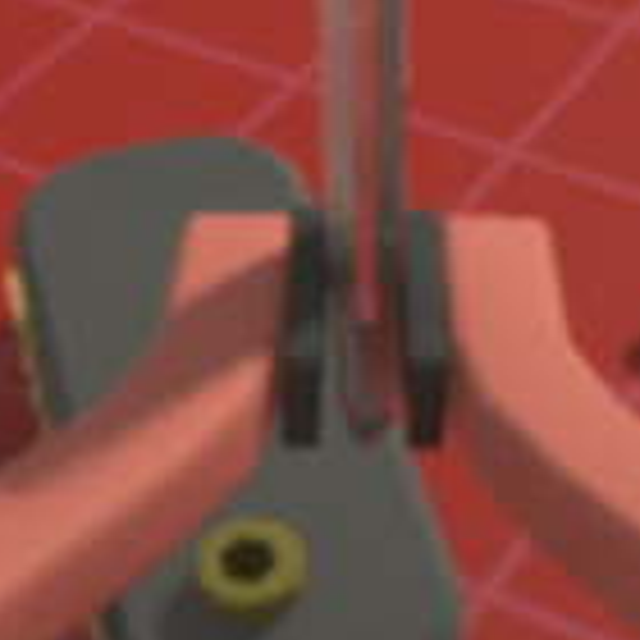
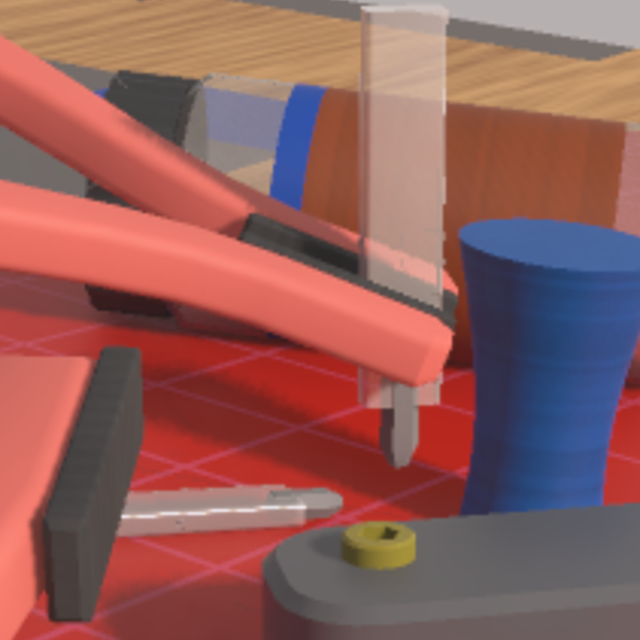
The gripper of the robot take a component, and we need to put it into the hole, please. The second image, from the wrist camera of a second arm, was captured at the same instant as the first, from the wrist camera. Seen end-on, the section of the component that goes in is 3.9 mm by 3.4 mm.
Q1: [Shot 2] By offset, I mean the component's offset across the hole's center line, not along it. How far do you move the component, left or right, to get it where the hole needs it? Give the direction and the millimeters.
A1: 2.0 mm left
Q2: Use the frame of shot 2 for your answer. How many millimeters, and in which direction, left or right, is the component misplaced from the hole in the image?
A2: 2.0 mm, right
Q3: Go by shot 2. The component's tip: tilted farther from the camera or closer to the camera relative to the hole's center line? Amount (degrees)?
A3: 0°
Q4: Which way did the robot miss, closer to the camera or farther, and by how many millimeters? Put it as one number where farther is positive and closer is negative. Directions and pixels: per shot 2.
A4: -8.8 mm
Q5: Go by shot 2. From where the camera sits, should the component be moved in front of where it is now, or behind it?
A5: behind
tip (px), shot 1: (367,435)
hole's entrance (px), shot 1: (247,559)
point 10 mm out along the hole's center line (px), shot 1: (239,471)
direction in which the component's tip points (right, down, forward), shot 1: [0.00, 0.70, 0.72]
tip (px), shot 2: (398,464)
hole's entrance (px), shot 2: (378,533)
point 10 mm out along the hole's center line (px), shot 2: (379,442)
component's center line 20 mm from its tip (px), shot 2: (400,270)
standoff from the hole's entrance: 10.8 mm
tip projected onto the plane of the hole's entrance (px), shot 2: (397,564)
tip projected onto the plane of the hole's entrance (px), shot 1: (369,531)
